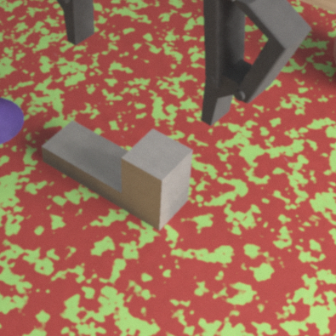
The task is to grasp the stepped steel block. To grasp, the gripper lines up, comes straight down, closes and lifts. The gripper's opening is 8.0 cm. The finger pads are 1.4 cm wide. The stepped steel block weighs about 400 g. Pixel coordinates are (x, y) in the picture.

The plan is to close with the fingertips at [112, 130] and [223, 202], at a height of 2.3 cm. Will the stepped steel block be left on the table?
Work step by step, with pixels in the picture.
Way in: clear.
The fingers overlap it by 1.8 cm from their tips.
Width at the pads: 2.6 cm
Once gripped, the pads press on it head-on.
Weight: about 400 g
Center of mass: [130, 172], 2.2 cm horizontally from the middle of where it's gripped
The pads can hold that.
Answer: No.
